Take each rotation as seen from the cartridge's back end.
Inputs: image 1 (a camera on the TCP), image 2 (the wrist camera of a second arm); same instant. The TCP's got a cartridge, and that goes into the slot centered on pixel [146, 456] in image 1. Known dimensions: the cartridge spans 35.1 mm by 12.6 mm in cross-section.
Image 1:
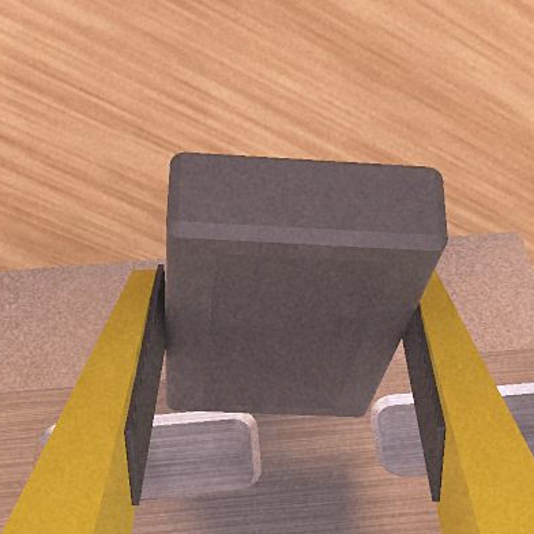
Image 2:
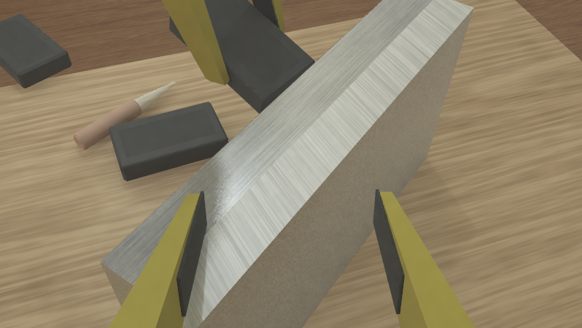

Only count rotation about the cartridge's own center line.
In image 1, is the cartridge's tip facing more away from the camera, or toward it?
Away

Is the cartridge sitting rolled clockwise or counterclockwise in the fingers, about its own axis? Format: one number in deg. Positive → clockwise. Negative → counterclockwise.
1
